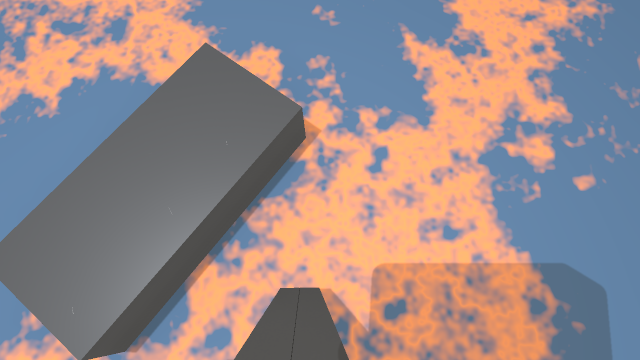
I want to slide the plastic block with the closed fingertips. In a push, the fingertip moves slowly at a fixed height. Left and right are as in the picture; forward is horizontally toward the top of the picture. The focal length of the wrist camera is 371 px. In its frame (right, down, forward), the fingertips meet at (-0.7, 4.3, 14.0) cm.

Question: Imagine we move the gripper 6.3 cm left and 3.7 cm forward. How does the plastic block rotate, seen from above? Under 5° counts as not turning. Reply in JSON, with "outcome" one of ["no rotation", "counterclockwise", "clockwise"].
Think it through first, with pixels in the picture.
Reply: The push goes from (300, 294) to (150, 201).
In the picture, it goes mostly left.
The center of mass is at (167, 190).
The push's line passes below the center of mass.
Pushing left, below the center of mass, turns it clockwise.
Answer: {"outcome": "clockwise"}
